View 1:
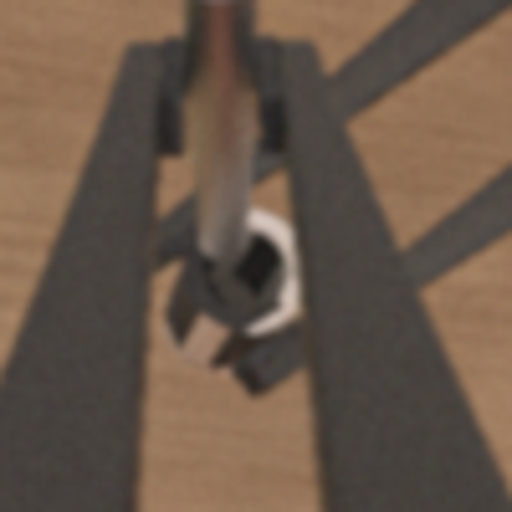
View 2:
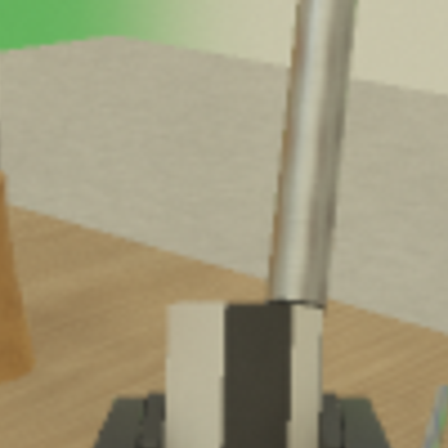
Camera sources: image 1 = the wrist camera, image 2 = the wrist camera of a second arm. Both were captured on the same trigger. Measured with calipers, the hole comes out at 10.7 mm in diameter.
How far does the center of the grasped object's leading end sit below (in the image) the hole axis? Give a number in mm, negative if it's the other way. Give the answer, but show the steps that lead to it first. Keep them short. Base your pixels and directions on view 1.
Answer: Tip at (224, 236), hole at (246, 270)
Gap along the axis ≈ 0.5 mm
Pushed straight in, it lands at (223, 237)
Its miss has a component of 32.2 px up in the image
Scale that way ≈ 7.95 px/mm
Offset = 32.2 / 7.95 = 4.1 mm
So: -4.1
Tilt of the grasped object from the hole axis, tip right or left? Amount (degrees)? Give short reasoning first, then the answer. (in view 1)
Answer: Tip at (224, 236)
50 mm back along its center line: (221, 117)
If it were straight, that would be at (280, 121)
The difference has a component of 58.2 px left
At about 10.28 px/mm, that's 58.2 / 10.28 = 5.7 mm
Its tail end leans asin(5.7 / 50) = 7° that way, so its tip points right
So: Right, 7°
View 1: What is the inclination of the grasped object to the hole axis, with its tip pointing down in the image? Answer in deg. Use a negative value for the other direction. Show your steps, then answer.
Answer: Tip at (224, 236)
50 mm back along its center line: (221, 117)
If it were straight, that would be at (280, 121)
The difference has a component of 3.3 px up in the image
At about 9.94 px/mm, that's 3.3 / 9.94 = 0.3 mm
Its tail end leans asin(0.3 / 50) = 0° that way
So: 0
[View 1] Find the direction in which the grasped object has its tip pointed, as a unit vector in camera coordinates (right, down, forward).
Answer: [0.00, 0.36, 0.93]
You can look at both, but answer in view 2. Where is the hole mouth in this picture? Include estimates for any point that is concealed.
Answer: (246, 309)
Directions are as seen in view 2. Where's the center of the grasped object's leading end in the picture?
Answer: (295, 305)
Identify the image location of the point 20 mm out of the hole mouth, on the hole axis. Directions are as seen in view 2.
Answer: (252, 110)
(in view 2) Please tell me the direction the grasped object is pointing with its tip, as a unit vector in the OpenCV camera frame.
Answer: [-0.11, 0.98, -0.14]
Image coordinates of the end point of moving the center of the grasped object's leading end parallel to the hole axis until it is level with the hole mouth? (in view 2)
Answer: (295, 310)
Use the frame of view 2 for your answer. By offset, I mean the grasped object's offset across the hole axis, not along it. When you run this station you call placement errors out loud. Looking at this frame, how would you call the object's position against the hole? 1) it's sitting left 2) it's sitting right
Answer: 2
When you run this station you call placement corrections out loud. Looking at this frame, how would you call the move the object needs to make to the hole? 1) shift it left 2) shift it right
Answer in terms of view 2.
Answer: 1
